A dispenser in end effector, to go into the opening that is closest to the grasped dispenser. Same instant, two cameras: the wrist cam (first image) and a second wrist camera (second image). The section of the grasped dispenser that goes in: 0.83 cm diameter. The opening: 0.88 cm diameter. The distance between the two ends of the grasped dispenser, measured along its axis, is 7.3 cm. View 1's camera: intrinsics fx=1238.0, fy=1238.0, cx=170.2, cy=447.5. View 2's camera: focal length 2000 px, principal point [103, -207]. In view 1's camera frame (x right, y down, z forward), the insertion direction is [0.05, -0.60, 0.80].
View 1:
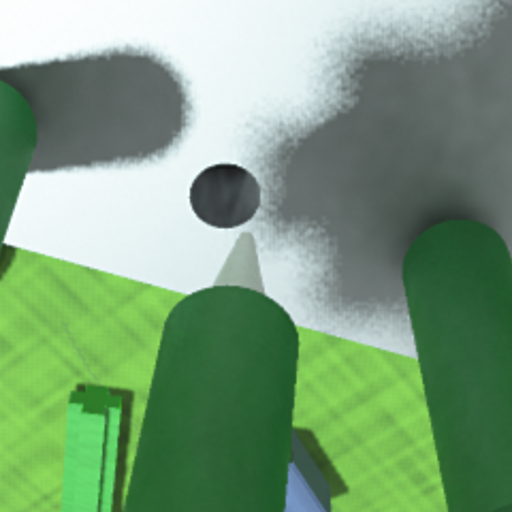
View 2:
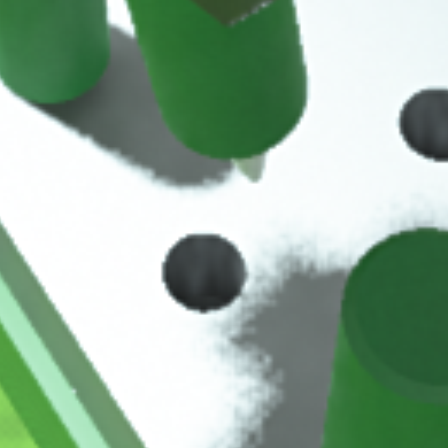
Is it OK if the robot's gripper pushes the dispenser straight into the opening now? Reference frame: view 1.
Not yet. Swing the dispenser's rear end 4 degrees right and 5 degrees toward the camera, pivoting on its tip. Move the dispenser 0.26 cm left and 0.45 cm away from the camera. Then slide it straight in.
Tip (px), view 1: [246, 237]
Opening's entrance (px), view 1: [224, 196]
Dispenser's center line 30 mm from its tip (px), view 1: [218, 419]
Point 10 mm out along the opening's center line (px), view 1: [223, 234]
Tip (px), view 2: [254, 174]
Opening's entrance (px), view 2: [203, 271]
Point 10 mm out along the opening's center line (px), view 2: [203, 232]
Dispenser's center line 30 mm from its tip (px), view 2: [218, 29]
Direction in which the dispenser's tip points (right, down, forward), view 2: [0.16, 0.56, 0.81]
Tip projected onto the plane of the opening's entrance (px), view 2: [251, 255]
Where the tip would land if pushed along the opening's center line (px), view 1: [246, 162]
